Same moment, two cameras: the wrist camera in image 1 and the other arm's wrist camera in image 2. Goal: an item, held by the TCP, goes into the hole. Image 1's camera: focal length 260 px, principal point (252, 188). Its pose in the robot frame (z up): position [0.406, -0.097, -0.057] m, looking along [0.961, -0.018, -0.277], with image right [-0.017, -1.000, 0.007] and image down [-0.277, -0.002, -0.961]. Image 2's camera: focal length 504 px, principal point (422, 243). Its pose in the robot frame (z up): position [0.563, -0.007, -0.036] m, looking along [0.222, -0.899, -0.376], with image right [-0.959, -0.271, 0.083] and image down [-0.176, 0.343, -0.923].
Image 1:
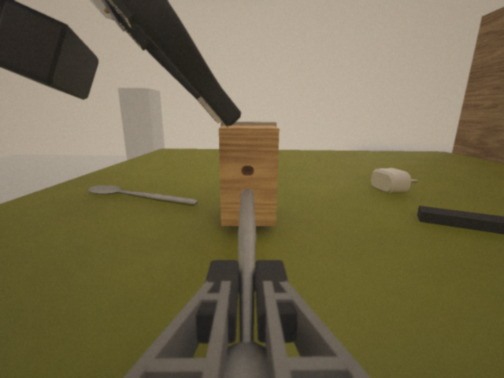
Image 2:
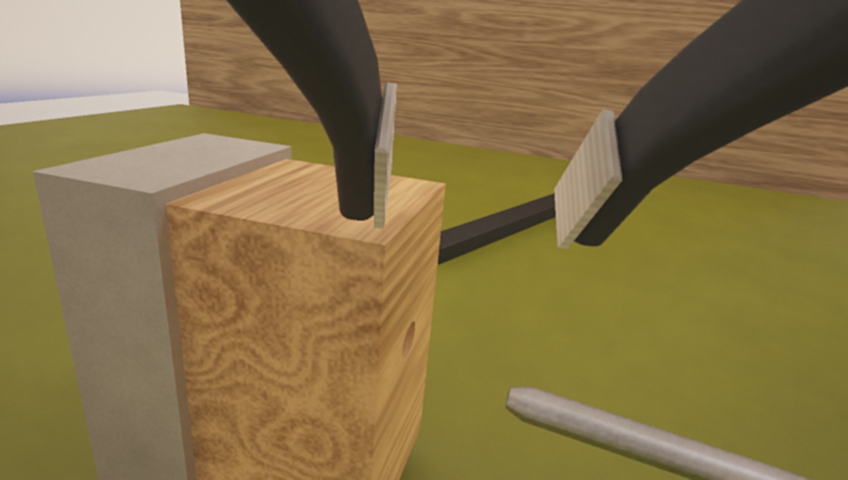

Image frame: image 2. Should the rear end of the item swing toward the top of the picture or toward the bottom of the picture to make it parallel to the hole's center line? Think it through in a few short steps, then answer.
Leading end at (507, 397)
30 mm back along its center line: (654, 446)
If it were straight, that would be at (659, 434)
The difference has a component of 13.5 px toward the bottom of the picture
At about 5.24 px/mm, that's 13.5 / 5.24 = 2.6 mm
Its rear end leans asin(2.6 / 30) = 5° that way, so its leading end points toward the top of the picture
Answer: up
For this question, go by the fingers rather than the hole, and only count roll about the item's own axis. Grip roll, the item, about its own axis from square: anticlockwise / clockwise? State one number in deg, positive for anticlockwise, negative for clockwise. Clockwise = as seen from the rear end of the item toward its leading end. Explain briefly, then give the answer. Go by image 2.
Across its leading end, its midline runs from (505, 404) to (510, 390)
Square in the fingers, that would run from (505, 404) to (510, 390)
So it's rolled about 0°
Answer: 0
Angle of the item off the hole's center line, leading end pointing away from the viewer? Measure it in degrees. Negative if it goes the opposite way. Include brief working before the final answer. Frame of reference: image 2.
If it were straight, the item would be seen about 90° from end-on
It's seen about 93° from end-on
Its rear end leans 93 - 90 = 3° away from the viewer, so its leading end points toward the viewer
Answer: -3
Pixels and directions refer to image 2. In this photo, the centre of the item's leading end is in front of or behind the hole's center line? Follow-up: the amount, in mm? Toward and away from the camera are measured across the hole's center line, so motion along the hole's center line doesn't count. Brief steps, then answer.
Image 2: leading end at (507, 397), hole at (408, 339)
Image 1: leading end at (247, 191), hole at (247, 170)
Let g be the gap along the axis, d the offset away from image 2's camera, and s the offset downward in image 2
s ≈ 6.9 mm
In image 2 it looks 23.0 mm out along the axis: 0.98 g + 0.21 d - 0.01 s = 23.0
In image 1 it looks -0.2 mm across the axis (right is positive): 0.81 d - 0.59 s = -0.2
Solving: g = 22.5 mm, d = 4.8 mm
Answer: behind, 4.8 mm
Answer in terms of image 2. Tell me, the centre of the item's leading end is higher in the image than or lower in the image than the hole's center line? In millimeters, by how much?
lower, 6.9 mm
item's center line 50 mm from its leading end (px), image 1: (247, 233)
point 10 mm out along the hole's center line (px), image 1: (247, 173)
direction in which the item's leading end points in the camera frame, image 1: [-0.01, -0.38, 0.93]
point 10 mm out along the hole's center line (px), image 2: (454, 350)
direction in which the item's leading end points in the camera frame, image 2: [-0.94, -0.27, 0.18]
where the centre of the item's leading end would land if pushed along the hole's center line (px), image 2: (405, 372)
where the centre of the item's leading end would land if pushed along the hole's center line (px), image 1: (247, 182)
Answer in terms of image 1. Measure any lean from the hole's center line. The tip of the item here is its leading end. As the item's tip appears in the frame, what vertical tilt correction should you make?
Tip tilted down
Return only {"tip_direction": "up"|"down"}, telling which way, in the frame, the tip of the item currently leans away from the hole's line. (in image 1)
{"tip_direction": "up"}
